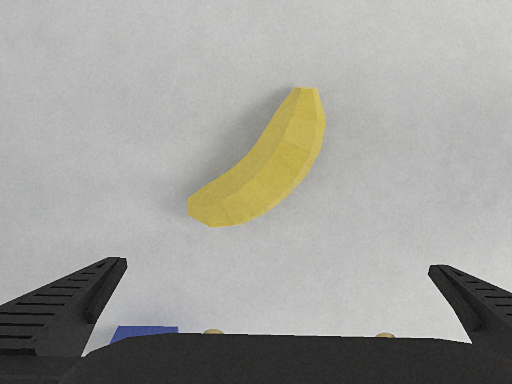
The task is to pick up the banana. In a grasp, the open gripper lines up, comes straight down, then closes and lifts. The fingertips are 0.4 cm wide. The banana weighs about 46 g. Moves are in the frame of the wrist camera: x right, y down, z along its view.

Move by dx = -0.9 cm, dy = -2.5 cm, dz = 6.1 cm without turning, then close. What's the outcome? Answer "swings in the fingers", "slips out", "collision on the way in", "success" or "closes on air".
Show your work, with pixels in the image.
Open fingertips: [152, 193] and [357, 198]
Their height above the table: 1.7 cm
Way in: clear.
The fingers overlap it by 1.1 cm from their tips.
They meet a corner or a slope.
That's too steep for friction to hold.
Answer: slips out

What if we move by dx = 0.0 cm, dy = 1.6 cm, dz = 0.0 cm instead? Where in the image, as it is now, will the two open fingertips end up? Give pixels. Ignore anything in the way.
[127, 307] and [428, 313]

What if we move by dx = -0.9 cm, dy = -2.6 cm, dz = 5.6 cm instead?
[147, 189] and [358, 195]
